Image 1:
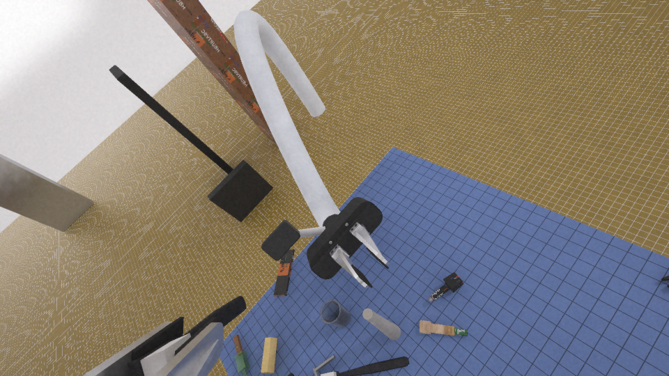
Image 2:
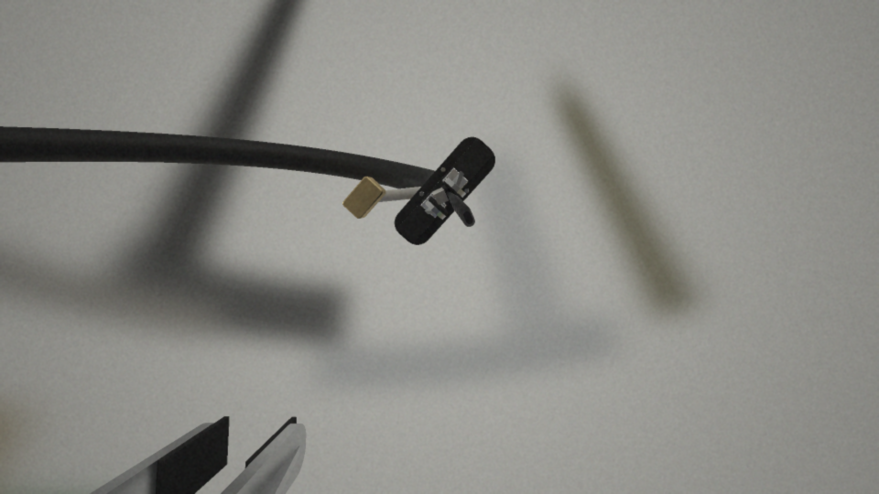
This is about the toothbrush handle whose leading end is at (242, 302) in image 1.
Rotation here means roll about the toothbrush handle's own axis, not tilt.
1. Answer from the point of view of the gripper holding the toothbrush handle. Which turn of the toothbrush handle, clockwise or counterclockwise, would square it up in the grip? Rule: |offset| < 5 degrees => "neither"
clockwise
